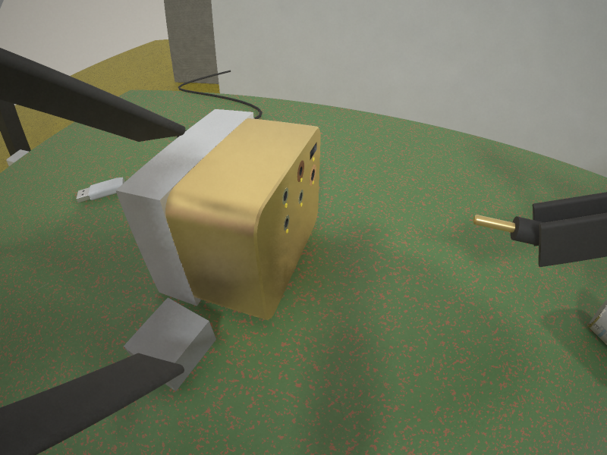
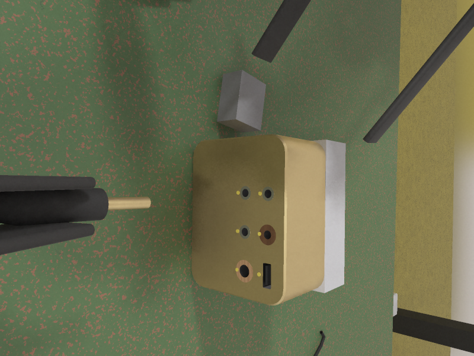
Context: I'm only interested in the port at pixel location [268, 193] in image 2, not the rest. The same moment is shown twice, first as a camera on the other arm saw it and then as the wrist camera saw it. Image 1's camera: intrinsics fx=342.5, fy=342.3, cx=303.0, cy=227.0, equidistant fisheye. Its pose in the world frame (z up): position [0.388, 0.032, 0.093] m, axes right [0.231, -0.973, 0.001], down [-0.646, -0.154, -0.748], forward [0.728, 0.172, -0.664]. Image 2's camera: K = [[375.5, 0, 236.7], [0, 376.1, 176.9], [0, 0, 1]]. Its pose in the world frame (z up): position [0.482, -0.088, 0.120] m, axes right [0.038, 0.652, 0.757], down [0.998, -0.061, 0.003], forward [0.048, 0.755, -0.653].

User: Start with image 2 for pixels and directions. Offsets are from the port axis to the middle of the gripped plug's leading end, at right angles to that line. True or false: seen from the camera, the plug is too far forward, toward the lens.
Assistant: True
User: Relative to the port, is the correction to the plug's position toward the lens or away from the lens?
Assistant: Away from the lens
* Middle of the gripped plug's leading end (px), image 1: (474, 219)
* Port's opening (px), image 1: (285, 196)
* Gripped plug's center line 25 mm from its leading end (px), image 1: (529, 231)
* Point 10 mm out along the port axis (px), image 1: (308, 200)
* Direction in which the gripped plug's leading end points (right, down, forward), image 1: [-0.95, -0.19, 0.25]
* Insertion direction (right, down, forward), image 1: [-0.95, -0.20, 0.23]
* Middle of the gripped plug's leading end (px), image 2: (148, 202)
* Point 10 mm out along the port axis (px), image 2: (255, 194)
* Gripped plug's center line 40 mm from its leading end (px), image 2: (21, 206)
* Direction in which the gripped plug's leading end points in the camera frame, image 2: [0.64, 0.02, 0.77]
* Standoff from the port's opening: 77.5 mm
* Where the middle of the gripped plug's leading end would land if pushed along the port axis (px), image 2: (278, 197)
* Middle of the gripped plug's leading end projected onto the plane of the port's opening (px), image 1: (286, 181)
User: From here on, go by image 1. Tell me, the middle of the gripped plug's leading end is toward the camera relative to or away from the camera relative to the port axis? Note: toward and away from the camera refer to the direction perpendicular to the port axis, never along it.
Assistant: Toward
